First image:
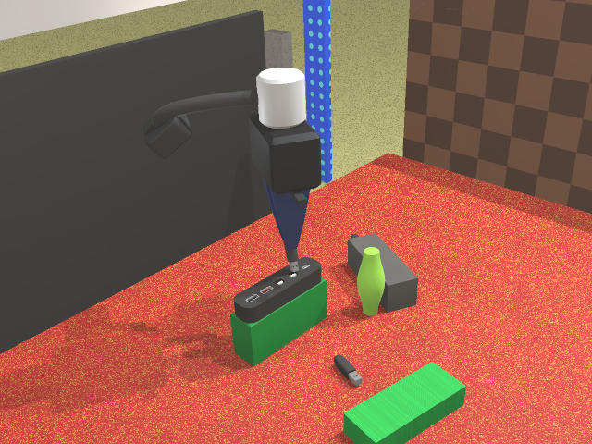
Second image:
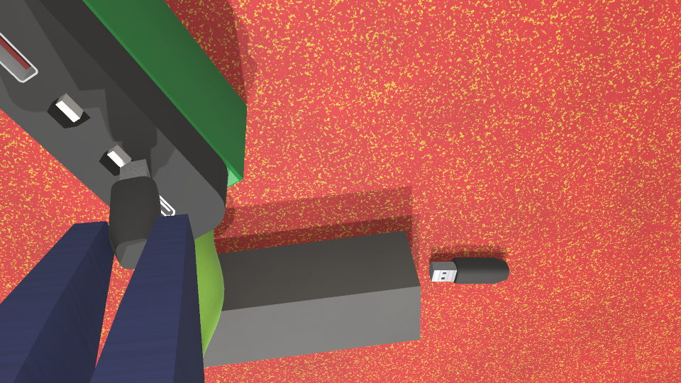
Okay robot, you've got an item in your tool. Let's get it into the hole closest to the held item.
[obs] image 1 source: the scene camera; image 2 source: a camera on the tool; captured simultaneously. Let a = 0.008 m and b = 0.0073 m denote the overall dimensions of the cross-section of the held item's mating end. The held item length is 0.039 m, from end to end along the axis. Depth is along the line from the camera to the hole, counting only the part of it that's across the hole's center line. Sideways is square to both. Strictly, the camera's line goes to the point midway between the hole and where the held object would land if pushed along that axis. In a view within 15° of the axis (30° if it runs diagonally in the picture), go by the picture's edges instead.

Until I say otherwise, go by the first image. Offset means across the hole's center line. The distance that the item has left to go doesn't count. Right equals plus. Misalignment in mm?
2 mm
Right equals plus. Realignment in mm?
-2 mm
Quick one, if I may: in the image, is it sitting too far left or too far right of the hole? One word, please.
right
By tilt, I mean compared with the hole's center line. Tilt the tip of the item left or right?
Left
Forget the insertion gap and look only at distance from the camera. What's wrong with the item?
Too far from the camera.
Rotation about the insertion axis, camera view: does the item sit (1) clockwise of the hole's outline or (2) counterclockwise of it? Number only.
1
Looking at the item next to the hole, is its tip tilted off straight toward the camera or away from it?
Its tip is tilted off toward the camera.
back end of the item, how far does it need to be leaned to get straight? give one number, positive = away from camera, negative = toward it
-9°
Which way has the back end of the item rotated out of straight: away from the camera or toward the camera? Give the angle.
Away from the camera, 9°
